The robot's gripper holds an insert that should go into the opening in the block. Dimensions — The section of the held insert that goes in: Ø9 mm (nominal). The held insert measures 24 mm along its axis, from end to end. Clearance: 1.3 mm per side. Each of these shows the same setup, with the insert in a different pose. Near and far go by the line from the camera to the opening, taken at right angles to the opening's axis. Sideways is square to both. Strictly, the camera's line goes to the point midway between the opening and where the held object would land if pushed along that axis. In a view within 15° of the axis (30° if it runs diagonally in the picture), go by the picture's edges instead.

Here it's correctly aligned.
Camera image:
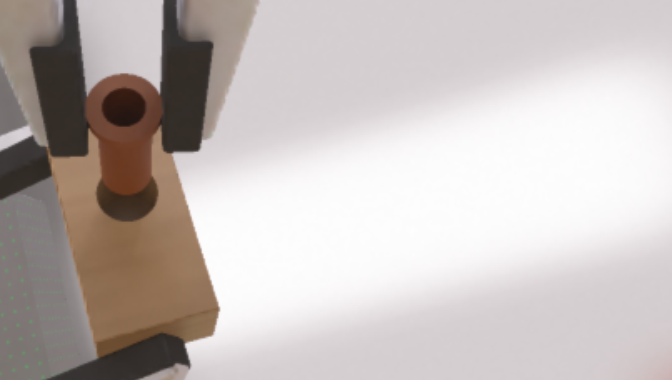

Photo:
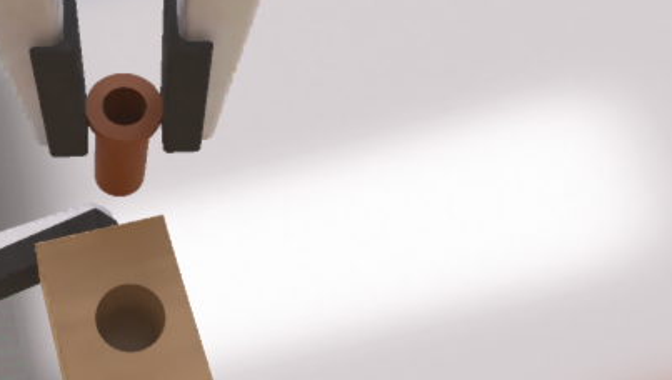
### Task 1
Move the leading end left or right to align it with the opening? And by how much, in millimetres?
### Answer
4.3 mm right
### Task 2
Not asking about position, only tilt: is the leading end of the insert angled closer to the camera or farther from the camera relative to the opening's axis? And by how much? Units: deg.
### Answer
0°

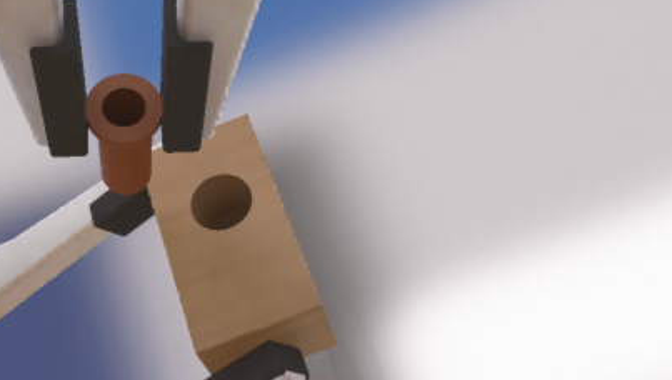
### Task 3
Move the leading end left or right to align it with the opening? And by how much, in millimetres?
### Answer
12.2 mm right
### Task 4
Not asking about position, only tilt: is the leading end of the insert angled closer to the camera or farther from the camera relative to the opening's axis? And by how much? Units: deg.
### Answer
14° farther

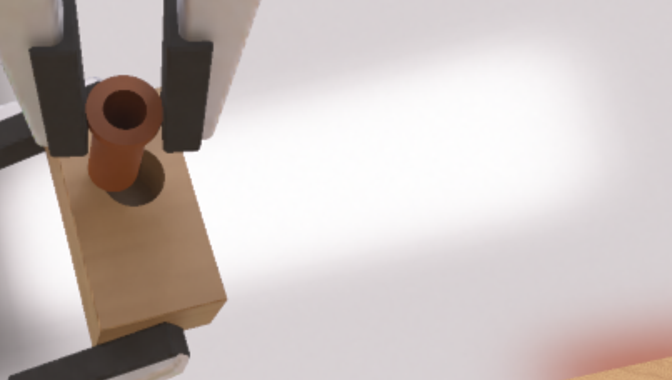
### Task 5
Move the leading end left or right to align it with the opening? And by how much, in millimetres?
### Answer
3.9 mm right
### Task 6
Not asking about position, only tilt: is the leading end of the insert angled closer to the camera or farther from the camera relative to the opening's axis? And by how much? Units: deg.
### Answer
0°

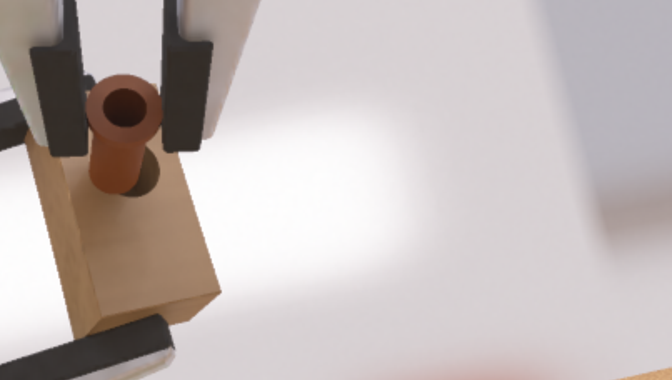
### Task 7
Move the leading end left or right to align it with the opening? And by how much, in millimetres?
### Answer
3.2 mm right

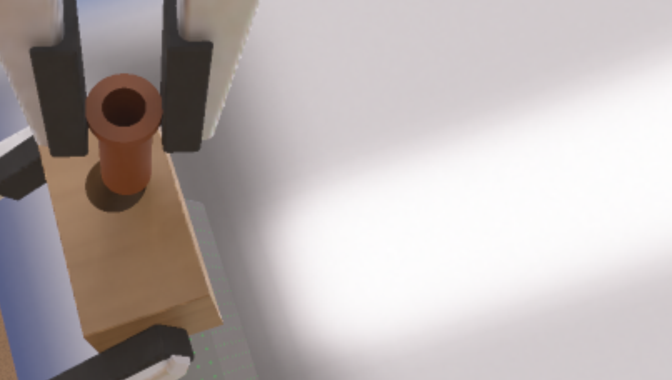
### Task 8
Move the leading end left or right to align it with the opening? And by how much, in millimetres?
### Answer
2.6 mm left

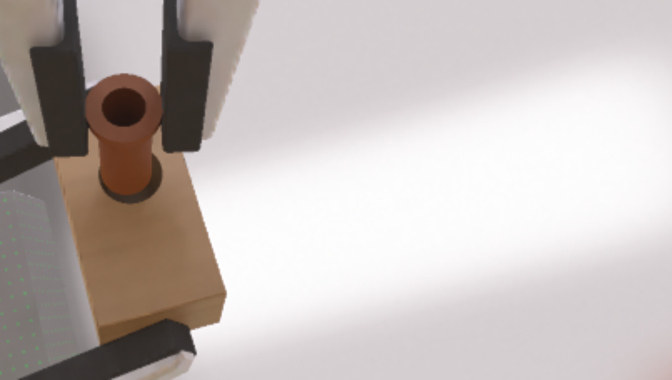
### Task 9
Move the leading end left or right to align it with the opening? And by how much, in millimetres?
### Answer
0.7 mm right
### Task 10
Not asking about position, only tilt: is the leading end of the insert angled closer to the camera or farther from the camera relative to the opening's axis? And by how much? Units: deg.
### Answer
0°

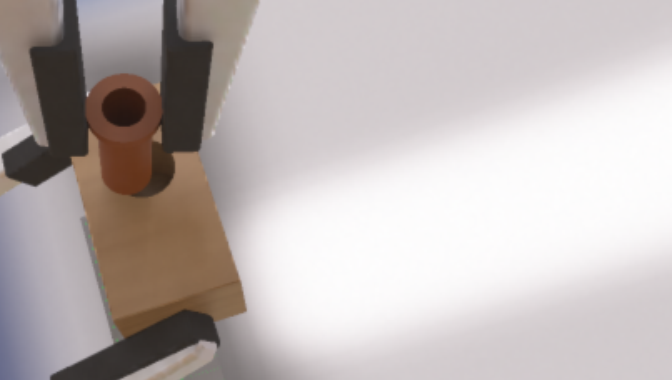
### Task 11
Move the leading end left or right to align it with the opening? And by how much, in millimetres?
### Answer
3.2 mm right
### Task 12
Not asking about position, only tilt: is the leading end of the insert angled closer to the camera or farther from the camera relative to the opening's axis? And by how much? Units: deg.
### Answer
3° farther
